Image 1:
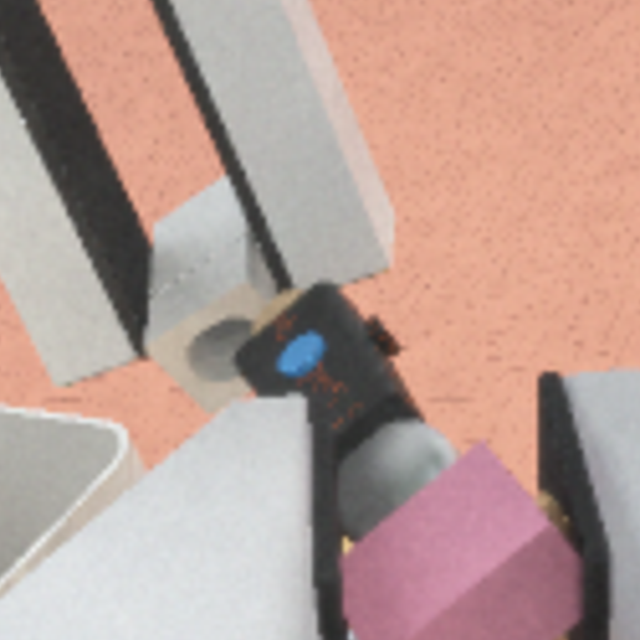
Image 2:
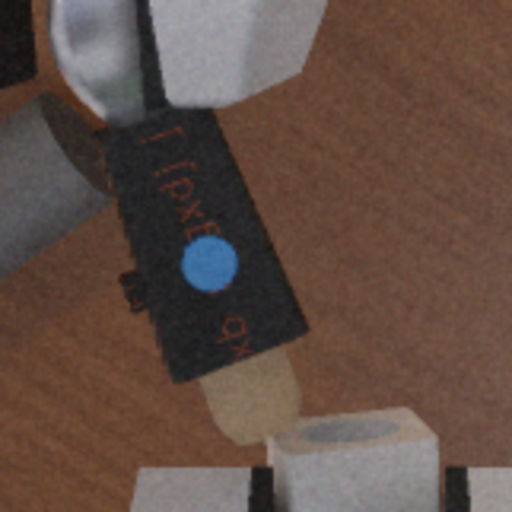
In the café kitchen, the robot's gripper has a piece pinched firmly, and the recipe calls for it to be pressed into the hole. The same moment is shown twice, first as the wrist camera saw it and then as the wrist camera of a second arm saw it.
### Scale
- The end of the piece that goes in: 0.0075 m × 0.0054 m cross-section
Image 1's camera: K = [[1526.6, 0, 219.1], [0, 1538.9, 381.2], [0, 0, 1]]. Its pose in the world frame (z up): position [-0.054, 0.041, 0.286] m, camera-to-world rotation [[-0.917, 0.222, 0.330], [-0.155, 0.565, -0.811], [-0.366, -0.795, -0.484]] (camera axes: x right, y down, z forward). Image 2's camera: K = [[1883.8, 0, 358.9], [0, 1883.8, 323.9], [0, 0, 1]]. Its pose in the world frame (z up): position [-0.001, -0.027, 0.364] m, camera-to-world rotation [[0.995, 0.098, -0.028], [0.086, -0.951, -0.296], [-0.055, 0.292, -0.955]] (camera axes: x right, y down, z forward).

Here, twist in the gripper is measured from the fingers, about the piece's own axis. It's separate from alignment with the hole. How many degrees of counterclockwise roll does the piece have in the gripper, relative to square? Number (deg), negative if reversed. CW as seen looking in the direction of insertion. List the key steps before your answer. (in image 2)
Across its tip, its midline runs from (236, 443) to (297, 418)
Square in the fingers, that would run from (238, 436) to (296, 424)
So it's rolled about 33° counterclockwise
=> 33

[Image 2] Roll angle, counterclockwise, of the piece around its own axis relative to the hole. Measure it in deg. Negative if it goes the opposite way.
1

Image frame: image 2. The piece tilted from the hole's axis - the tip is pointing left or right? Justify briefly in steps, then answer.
Tip at (266, 430)
30 mm back along its center line: (140, 91)
If it were straight, that would be at (243, 69)
The difference has a component of 102.9 px left
At about 12.6 px/mm, that's 102.9 / 12.6 = 8.2 mm
Its tail end leans asin(8.2 / 30) = 16° that way, so its tip points right
=> right

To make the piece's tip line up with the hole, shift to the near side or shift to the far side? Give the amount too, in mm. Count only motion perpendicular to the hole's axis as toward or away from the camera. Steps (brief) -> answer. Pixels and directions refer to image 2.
Image 2: tip at (266, 430), hole at (349, 430)
Image 1: tip at (282, 315), hole at (227, 350)
Let g be the gap along the axis, d the offset away from image 2's camera, and s the offset to the right in image 2
s ≈ -6.9 mm
In image 2 it looks 0.4 mm out along the axis: 0.96 g + 0.28 d + 0.01 s = 0.4
In image 1 it looks -3.3 mm out along the axis: 0.57 g + 0.74 d + 0.37 s = -3.3
Solving: g = 1.0 mm, d = -1.8 mm
=> 1.8 mm to the far side
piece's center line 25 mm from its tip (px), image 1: (362, 435)
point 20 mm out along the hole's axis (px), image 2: (336, 196)
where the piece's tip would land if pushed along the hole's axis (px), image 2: (267, 441)
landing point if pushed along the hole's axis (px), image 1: (282, 310)
